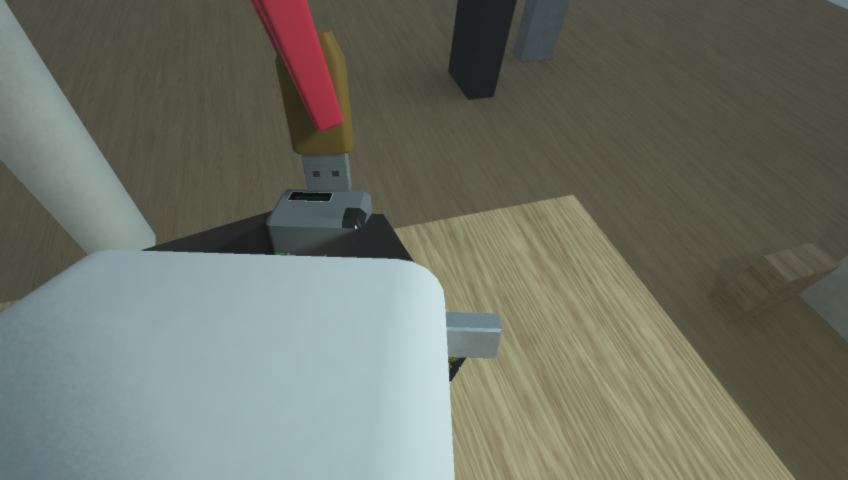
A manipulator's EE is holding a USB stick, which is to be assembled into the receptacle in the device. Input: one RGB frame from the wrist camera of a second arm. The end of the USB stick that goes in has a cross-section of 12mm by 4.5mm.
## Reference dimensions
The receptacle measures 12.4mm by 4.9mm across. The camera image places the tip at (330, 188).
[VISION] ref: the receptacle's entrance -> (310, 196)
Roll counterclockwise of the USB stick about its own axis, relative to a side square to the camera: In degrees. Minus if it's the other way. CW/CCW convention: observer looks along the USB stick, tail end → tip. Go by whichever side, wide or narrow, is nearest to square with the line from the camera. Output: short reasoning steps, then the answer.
Across its tip, its midline runs from (309, 188) to (350, 188)
Square to the camera, that would run from (308, 190) to (350, 185)
So it's rolled about 13° clockwise
Answer: -13
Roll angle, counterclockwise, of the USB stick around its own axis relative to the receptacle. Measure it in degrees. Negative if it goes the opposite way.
3
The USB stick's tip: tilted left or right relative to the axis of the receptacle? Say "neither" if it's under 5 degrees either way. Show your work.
Tip at (330, 188)
10 mm back along its center line: (325, 155)
If it were straight, that would be at (326, 156)
The difference has a component of 0.8 px left
At about 3.71 px/mm, that's 0.8 / 3.71 = 0.2 mm
Its tail end leans asin(0.2 / 10) = 1° that way, so its tip points right
Answer: neither
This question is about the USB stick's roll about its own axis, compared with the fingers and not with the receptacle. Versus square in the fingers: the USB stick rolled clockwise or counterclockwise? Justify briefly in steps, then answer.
Across its tip, its midline runs from (309, 188) to (350, 188)
Square in the fingers, that would run from (309, 192) to (350, 184)
So it's rolled about 23° clockwise
Answer: clockwise
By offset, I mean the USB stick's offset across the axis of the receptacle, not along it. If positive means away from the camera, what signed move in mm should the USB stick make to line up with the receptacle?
+4.5 mm
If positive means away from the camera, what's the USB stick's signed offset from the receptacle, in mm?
-4.5 mm
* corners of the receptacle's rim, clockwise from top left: (292, 192), (332, 193), (329, 201), (287, 200)
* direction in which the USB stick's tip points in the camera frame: [0.01, 0.81, 0.58]
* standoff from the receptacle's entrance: 4.6 mm
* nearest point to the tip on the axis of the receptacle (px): (308, 183)
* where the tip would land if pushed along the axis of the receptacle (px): (331, 201)
